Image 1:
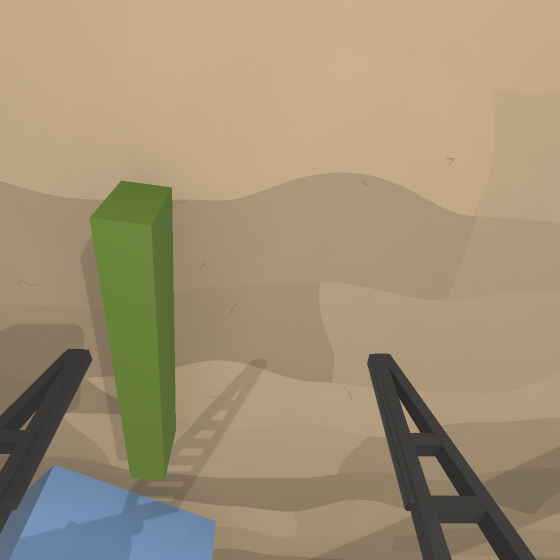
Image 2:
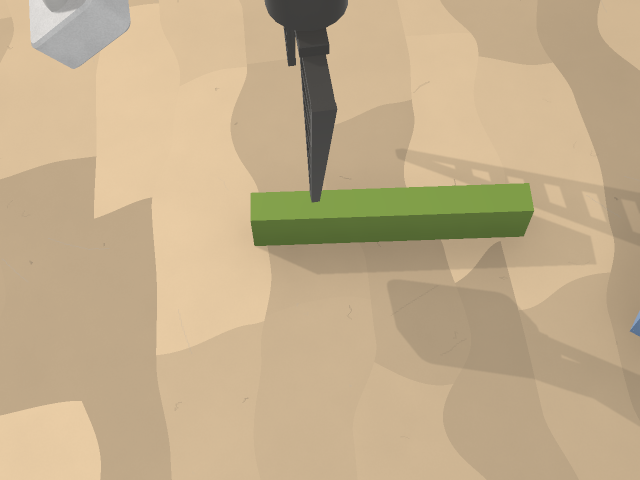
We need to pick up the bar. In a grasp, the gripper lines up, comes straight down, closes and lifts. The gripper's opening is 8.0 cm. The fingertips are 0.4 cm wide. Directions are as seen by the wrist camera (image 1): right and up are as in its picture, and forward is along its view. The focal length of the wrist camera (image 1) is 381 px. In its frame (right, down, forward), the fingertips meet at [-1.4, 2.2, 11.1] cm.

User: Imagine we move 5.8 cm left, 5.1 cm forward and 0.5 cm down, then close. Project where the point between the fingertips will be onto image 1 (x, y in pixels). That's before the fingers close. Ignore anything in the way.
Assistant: [109, 342]

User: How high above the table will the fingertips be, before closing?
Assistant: 0.8 cm

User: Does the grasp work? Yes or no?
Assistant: Yes
